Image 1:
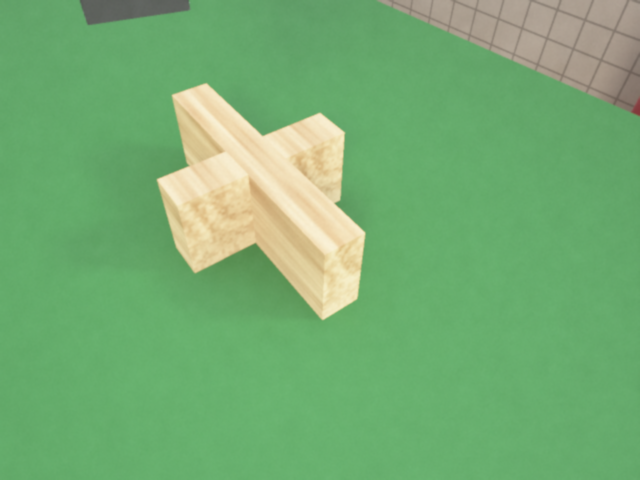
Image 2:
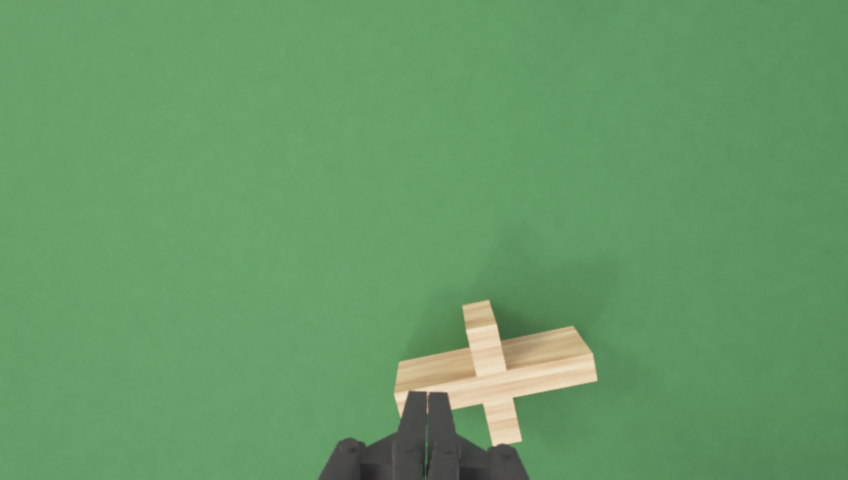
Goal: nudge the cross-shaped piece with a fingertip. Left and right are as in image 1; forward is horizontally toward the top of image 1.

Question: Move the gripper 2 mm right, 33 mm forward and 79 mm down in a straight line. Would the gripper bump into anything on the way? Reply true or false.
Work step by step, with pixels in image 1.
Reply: Path of the gripper's tip: [135, 2] to [221, 194]
Height above the table: 100 mm to 21 mm
After 74 mm, a finger hits the cross-shaped piece at [182, 172].
Answer: true
